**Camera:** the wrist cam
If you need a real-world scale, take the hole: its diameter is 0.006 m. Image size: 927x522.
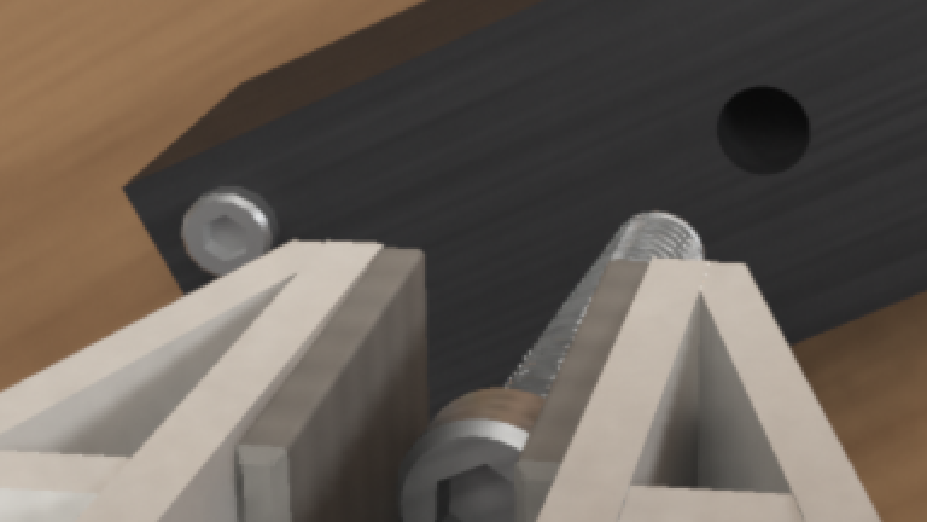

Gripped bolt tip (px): (660, 254)
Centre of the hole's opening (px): (763, 130)
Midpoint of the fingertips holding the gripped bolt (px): (520, 440)
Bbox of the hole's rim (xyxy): [716, 85, 810, 175]
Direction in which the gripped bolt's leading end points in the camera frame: [0.14, -0.25, 0.96]
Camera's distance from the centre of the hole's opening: 13.3 cm
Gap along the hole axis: 24.4 mm
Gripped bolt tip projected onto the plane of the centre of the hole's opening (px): (717, 108)
